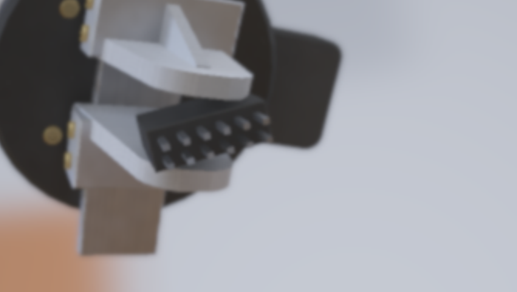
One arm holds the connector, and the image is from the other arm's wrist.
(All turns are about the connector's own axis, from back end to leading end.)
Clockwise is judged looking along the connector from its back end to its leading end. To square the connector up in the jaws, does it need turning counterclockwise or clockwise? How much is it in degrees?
21° counterclockwise

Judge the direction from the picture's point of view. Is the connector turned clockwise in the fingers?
No

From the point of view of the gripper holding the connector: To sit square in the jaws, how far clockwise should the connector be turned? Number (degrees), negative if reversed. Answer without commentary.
-21

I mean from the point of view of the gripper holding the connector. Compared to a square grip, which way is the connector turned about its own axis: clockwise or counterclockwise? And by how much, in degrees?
21° clockwise

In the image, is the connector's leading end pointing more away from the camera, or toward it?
Toward
